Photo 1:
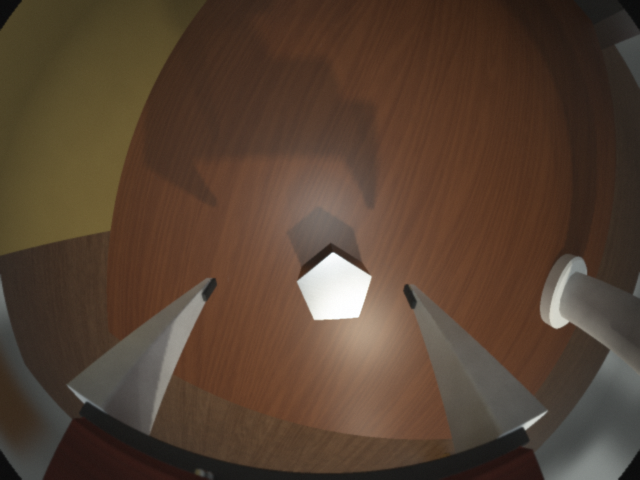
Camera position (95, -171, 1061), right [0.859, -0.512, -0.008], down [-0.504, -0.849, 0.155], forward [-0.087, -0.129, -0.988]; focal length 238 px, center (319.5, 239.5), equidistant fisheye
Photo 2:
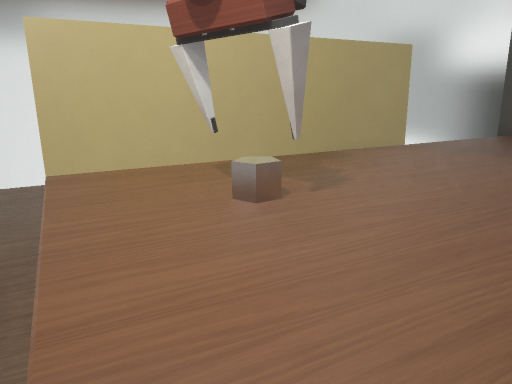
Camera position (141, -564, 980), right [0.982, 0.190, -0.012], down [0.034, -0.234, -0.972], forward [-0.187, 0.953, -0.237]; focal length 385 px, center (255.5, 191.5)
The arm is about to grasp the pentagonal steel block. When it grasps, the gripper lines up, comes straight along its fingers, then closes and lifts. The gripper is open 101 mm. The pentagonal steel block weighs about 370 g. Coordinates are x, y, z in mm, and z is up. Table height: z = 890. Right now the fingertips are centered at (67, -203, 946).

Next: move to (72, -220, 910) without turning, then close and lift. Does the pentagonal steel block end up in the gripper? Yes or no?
Yes
